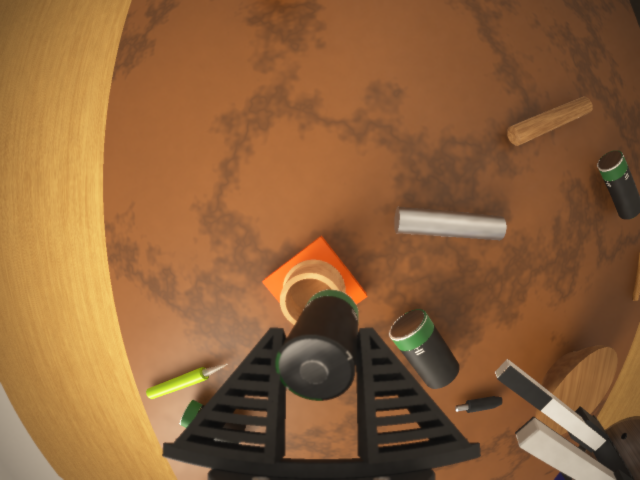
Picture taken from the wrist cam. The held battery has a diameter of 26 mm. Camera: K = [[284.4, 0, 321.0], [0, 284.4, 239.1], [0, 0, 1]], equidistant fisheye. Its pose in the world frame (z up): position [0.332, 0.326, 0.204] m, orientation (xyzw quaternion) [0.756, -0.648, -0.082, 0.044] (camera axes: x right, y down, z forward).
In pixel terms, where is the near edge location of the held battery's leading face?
(336, 289)

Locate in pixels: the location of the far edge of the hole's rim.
(306, 325)

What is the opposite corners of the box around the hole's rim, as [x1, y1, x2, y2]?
[285, 278, 336, 325]

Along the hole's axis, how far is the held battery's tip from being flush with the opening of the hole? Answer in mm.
12 mm

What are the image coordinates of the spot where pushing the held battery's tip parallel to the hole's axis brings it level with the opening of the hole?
(332, 304)

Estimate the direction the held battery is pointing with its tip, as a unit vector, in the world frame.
[-0.04, -0.08, -1.00]

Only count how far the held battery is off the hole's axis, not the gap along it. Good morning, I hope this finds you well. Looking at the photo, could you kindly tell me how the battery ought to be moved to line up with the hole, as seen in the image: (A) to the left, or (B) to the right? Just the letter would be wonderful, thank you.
A

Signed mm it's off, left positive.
-11 mm

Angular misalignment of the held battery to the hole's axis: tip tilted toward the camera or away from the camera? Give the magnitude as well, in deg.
2° away

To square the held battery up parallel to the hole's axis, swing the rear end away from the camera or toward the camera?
away

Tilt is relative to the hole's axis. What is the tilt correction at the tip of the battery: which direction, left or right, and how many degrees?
Left, 5°

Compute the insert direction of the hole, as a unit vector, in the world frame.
[0.00, 0.00, -1.00]
